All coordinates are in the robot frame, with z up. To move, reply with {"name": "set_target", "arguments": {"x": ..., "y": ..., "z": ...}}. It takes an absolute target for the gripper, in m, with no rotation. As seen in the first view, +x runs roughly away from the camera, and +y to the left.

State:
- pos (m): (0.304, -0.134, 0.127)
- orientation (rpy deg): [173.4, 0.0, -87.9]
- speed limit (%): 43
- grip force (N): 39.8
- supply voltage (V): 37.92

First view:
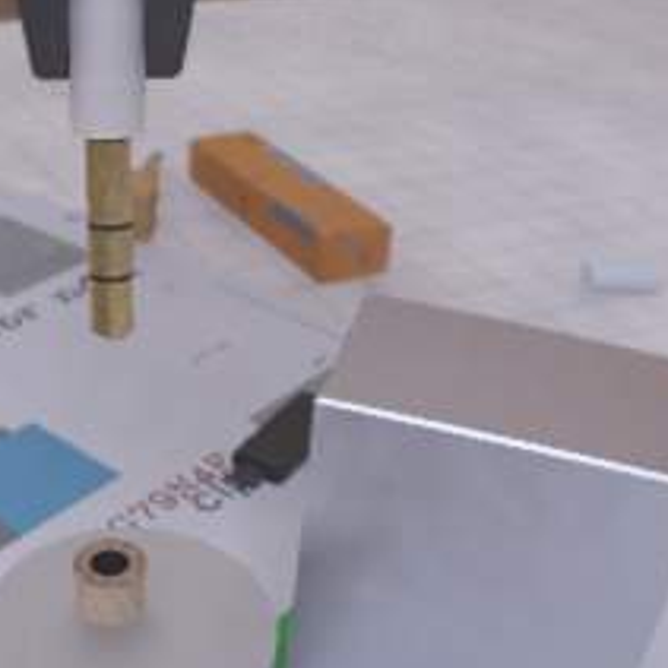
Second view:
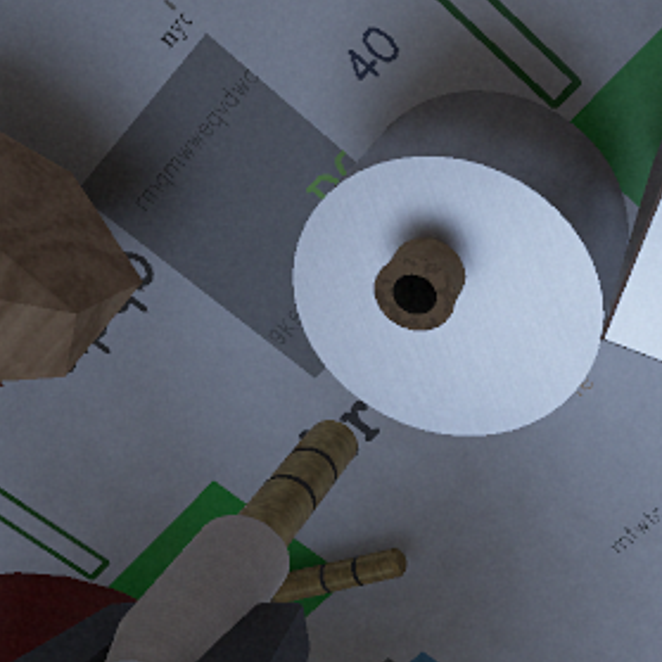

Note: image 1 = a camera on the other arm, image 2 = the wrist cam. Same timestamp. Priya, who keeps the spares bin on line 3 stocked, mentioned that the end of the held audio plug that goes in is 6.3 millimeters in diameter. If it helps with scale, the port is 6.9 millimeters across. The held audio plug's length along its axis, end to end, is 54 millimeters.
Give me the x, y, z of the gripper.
(0.304, -0.134, 0.127)

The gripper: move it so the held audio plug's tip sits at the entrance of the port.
{"name": "set_target", "arguments": {"x": 0.304, "y": -0.133, "z": 0.083}}

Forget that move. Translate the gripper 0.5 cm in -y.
{"name": "set_target", "arguments": {"x": 0.304, "y": -0.139, "z": 0.127}}
